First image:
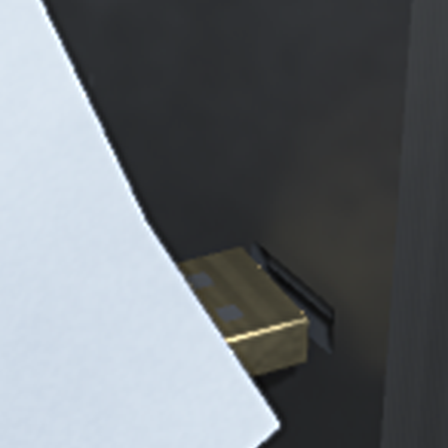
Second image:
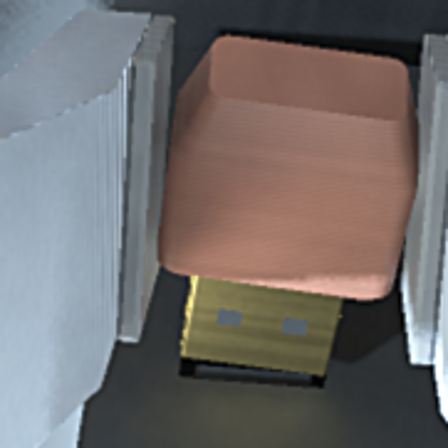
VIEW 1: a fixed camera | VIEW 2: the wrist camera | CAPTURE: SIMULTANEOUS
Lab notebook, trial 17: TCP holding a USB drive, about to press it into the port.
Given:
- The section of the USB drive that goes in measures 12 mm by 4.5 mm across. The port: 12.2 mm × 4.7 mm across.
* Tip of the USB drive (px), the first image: [274, 303]
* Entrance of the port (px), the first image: [291, 296]
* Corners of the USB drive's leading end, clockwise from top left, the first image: [241, 244], [310, 317], [308, 362], [240, 288]
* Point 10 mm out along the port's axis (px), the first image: [190, 330]
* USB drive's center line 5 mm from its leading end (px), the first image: [221, 317]
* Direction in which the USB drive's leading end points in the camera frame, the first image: [0.90, -0.22, 0.37]
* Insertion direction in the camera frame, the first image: [0.86, -0.25, 0.44]
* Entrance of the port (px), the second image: [253, 361]
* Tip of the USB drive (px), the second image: [254, 347]
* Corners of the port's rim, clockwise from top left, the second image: [183, 334], [328, 345], [326, 388], [178, 377]
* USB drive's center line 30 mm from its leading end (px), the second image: [309, 79]
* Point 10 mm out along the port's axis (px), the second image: [258, 280]
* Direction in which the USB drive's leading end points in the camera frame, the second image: [-0.11, 0.71, 0.69]
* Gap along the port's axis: 1.7 mm
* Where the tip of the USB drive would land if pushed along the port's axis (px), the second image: [253, 360]
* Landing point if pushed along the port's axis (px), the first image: [291, 297]
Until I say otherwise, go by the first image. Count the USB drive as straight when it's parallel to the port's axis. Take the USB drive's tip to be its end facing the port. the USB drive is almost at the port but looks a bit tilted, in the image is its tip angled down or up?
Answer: its tip is angled down.
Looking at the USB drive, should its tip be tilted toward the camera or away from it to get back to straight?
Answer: away
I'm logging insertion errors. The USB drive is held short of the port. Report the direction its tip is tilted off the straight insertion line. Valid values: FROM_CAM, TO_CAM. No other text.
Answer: TO_CAM
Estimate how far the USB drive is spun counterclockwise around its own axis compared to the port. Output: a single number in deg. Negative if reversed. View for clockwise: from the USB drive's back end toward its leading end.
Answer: 0.0
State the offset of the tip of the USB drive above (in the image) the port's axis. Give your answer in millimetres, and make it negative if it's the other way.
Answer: -0.1
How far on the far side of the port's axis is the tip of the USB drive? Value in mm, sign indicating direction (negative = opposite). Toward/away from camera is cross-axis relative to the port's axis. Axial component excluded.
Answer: 0.1
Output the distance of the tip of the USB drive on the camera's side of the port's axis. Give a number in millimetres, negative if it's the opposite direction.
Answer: -0.1
